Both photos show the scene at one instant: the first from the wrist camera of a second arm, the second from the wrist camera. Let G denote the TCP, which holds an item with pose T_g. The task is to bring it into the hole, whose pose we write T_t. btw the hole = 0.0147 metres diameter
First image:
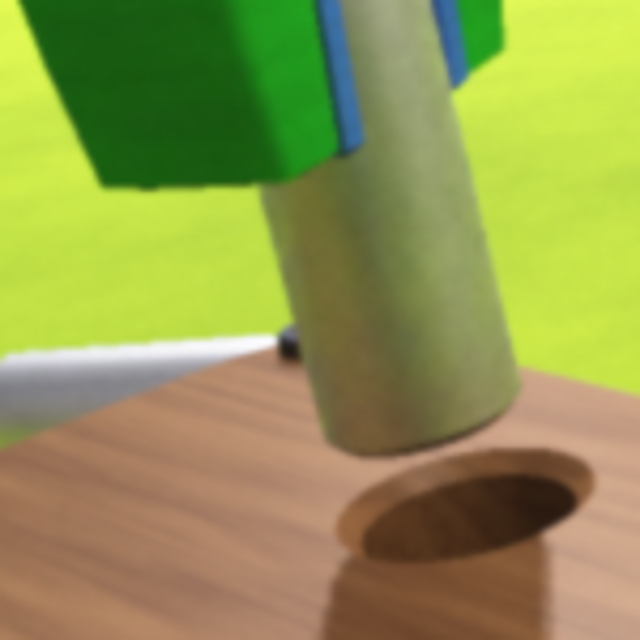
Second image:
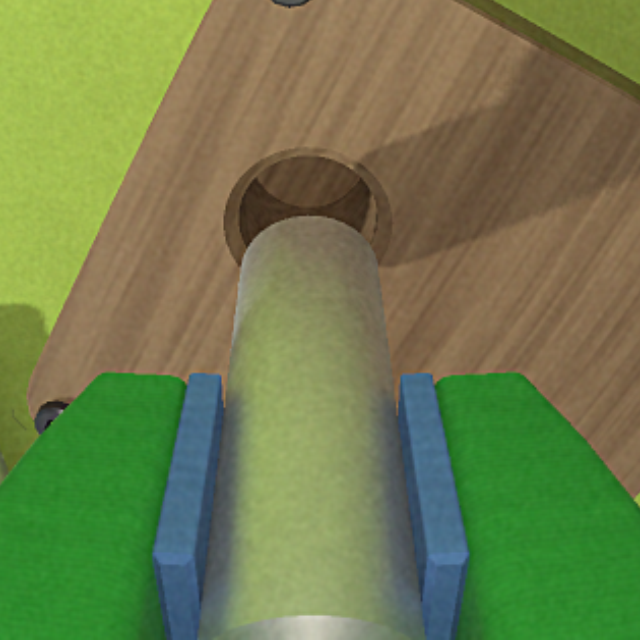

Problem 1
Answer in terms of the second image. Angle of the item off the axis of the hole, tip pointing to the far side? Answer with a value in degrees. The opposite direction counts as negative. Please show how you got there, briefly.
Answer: If it were straight, the item would be seen about 29° from end-on
It's seen about 33° from end-on
Its rear end leans 33 - 29 = 4° to the far side, so its tip points to the near side
Final answer: -4
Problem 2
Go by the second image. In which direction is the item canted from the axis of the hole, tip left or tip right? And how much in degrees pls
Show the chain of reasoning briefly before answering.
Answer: Tip at (309,269)
30 mm back along its center line: (310,498)
If it were straight, that would be at (309,476)
The difference has a component of 1.9 px right
At about 14.61 px/mm, that's 1.9 / 14.61 = 0.1 mm
Its rear end leans asin(0.1 / 30) = 0° that way
Final answer: 0 degrees
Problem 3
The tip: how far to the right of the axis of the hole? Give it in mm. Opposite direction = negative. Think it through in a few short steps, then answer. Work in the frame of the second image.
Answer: Tip at (309,269), hole at (308,226)
Gap along the axis ≈ 6.0 mm
Pushed straight in, it lands at (309,241)
Its miss has a component of 1.7 px right
Scale that way ≈ 9.61 px/mm
Offset = 1.7 / 9.61 = 0.2 mm
Final answer: 0.2
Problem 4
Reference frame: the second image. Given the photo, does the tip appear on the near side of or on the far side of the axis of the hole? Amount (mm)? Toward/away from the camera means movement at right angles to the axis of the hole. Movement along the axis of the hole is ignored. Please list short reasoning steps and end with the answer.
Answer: The second image: tip at (309,269), hole at (308,226)
The first image: tip at (427,421), hole at (467,501)
Let g be the gap along the axis, d the offset away from the second image's camera, and s the offset to the right in the second image
s ≈ 0.2 mm
In the second image it looks 4.3 mm out along the axis: 0.44 g + 0.9 d = 4.3
In the first image it looks 5.8 mm out along the axis: 0.92 g + 0.19 d - 0.35 s = 5.8
Solving: g = 6.0 mm, d = 1.8 mm
Final answer: Far side, 1.8 mm
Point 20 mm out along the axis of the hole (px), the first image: (419,225)
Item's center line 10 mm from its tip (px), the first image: (392,284)
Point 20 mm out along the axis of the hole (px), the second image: (307,330)
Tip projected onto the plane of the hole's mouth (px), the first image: (441,502)
